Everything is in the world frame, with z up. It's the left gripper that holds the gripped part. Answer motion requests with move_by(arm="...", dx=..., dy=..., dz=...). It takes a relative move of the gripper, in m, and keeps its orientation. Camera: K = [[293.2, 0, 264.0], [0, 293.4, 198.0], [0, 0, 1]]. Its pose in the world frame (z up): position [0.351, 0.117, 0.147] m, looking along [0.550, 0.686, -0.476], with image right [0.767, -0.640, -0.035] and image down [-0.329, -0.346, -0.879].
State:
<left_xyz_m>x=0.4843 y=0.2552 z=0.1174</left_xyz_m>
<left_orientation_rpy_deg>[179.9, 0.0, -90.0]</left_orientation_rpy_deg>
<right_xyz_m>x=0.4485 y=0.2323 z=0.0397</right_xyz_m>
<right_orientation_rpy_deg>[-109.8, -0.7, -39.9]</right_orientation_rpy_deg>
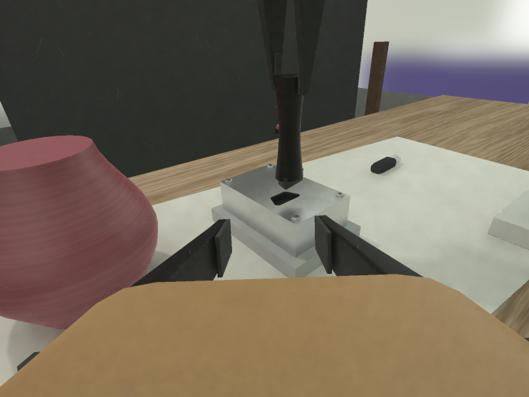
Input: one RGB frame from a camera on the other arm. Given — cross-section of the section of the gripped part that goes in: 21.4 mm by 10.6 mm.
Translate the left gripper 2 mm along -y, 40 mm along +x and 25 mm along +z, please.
move_by(arm="left", dx=0.0400, dy=-0.0020, dz=0.0250)
